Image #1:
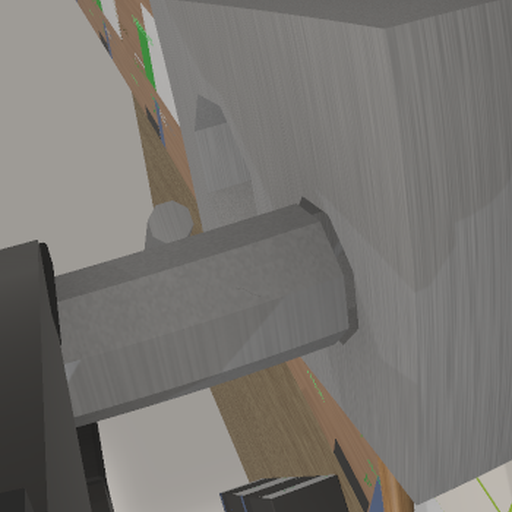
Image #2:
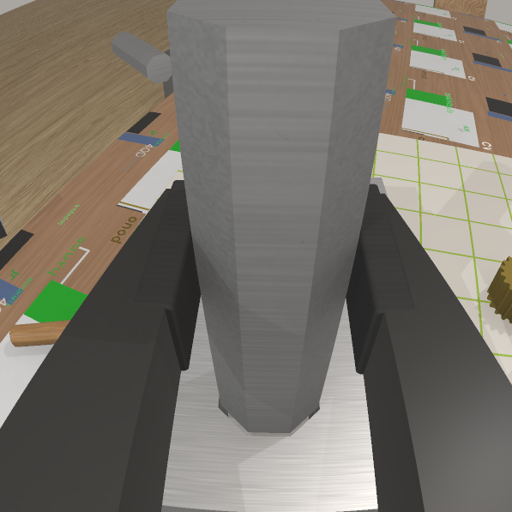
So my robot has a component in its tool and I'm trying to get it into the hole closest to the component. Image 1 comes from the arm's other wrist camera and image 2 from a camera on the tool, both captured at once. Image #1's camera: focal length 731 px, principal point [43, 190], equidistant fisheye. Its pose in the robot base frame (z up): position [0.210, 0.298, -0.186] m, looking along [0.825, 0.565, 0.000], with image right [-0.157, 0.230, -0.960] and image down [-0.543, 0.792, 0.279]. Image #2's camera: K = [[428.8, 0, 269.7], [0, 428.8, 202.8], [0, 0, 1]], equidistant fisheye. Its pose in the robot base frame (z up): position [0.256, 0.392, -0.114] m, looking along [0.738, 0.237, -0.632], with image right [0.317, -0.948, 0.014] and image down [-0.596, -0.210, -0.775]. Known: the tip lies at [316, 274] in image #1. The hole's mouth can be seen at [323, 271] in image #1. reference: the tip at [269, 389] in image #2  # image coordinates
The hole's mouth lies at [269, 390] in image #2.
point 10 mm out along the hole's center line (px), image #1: [282, 285]
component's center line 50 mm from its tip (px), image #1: [94, 344]
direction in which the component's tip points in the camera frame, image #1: [0.96, -0.28, 0.00]
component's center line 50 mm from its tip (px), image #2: [273, 290]
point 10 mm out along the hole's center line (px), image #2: [269, 376]
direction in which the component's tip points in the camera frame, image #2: [-0.01, 0.77, 0.63]
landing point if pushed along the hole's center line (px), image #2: [269, 392]
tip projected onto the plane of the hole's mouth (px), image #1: [324, 271]
